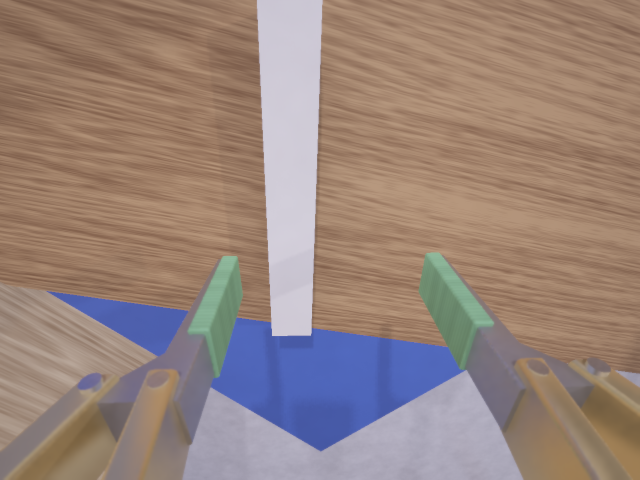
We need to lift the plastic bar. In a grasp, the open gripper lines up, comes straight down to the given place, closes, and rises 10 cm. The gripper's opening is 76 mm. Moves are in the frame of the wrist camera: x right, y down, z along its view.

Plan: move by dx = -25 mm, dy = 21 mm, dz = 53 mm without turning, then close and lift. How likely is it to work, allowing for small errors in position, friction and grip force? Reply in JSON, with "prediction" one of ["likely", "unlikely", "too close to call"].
{"prediction": "unlikely"}
